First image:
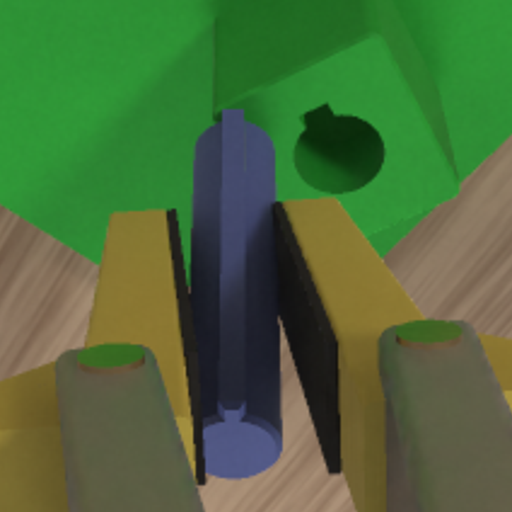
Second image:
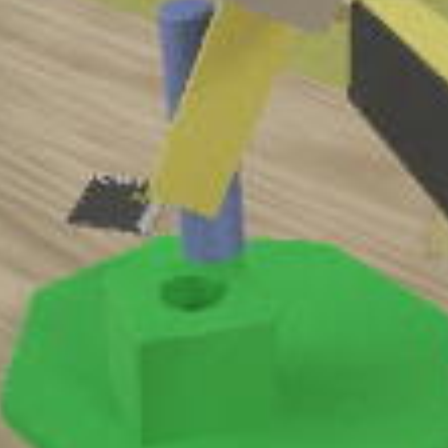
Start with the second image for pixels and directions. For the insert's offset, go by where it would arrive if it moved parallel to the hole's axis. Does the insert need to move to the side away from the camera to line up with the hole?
No
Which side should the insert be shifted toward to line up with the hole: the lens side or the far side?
the lens side
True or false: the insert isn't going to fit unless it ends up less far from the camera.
True
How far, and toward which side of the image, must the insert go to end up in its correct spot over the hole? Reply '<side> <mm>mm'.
left 3mm
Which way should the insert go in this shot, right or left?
It should go left.
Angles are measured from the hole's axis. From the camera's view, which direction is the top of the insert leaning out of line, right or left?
Left
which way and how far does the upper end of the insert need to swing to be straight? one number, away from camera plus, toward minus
-2°
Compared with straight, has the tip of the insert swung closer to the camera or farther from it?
closer
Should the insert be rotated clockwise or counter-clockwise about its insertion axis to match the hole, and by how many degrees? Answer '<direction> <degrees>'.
counter-clockwise 28
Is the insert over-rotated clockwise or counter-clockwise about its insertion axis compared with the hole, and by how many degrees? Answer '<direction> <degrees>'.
clockwise 28
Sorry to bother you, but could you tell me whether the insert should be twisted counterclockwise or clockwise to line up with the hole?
Counterclockwise
